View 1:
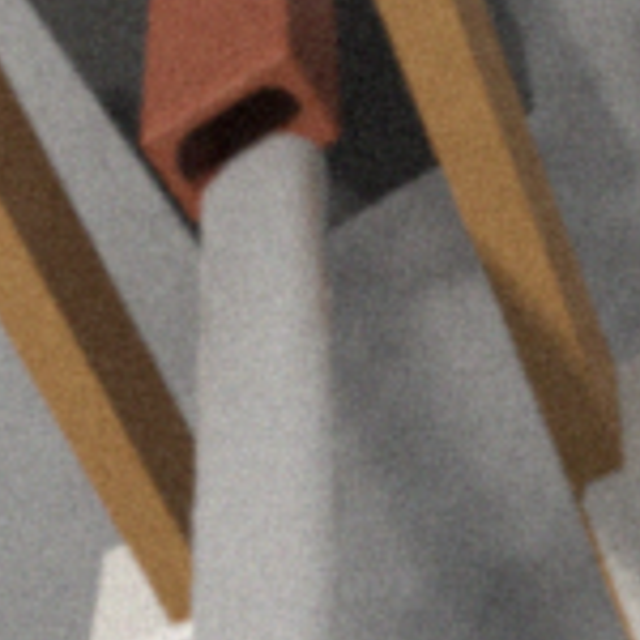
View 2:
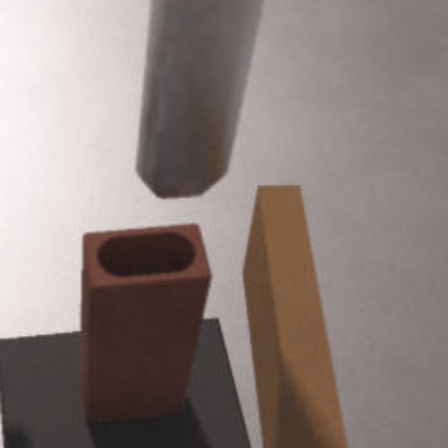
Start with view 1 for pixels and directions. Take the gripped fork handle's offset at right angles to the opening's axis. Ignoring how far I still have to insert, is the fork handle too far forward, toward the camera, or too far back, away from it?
It's too far forward.
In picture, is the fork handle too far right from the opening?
Yes
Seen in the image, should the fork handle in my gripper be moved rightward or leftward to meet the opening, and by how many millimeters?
Leftward, 2.1 mm
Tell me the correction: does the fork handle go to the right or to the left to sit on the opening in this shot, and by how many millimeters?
To the left, 2.1 millimeters
